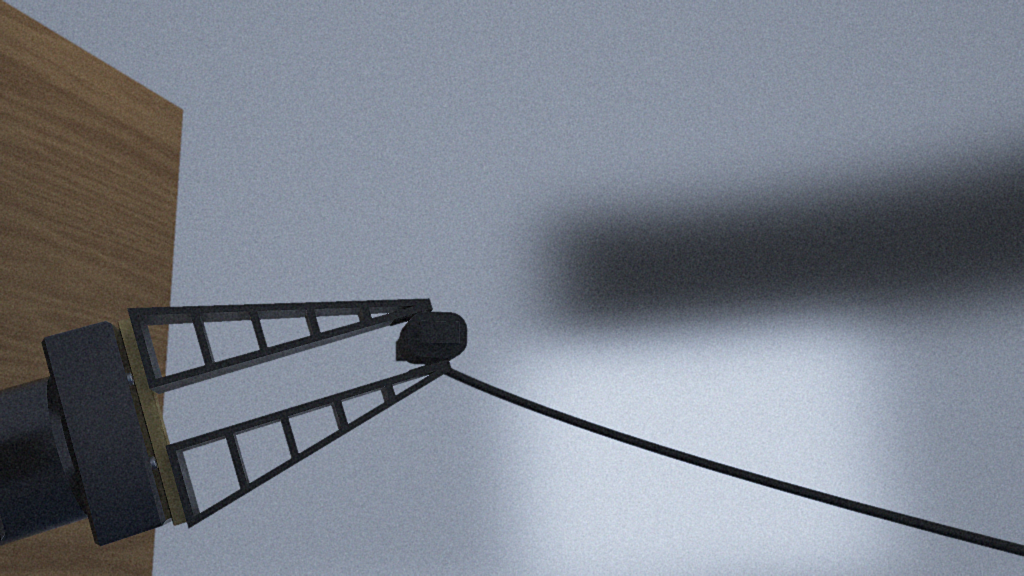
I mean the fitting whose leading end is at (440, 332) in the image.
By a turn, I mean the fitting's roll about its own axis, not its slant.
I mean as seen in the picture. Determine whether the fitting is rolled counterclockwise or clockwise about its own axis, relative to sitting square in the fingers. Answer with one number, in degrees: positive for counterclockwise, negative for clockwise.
-18

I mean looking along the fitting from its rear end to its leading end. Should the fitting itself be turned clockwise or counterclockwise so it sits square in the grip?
clockwise

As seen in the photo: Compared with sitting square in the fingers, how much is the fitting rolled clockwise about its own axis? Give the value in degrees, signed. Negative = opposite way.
18
